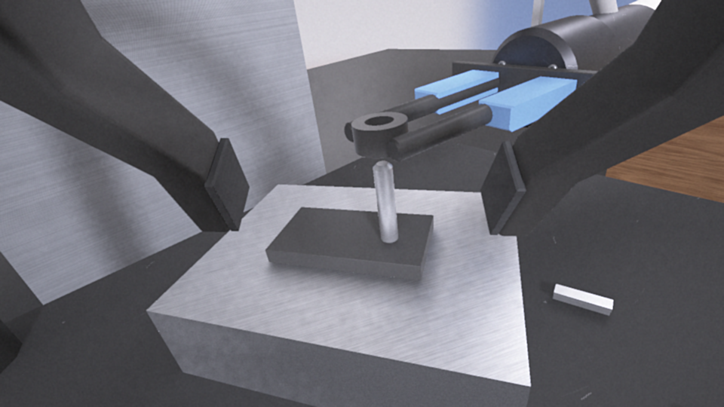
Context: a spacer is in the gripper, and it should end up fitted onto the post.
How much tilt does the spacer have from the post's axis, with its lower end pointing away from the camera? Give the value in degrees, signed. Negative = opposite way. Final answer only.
0.3
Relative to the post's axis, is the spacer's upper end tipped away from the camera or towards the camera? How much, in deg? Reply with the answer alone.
Towards, 0.3 degrees
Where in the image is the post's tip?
(382, 163)
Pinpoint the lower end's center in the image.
(381, 147)
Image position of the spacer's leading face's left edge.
(355, 150)
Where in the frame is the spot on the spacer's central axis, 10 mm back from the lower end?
(379, 128)
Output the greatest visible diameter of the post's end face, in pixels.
12 px
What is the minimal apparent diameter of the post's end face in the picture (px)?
5 px
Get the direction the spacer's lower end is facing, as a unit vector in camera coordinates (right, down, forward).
[0.12, 0.86, 0.50]
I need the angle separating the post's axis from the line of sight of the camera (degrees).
66.1 degrees
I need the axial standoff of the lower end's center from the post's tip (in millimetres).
8.7 mm
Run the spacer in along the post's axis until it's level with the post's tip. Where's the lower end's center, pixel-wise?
(383, 163)
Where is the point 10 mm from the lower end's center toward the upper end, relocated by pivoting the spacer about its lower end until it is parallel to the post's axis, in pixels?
(380, 128)
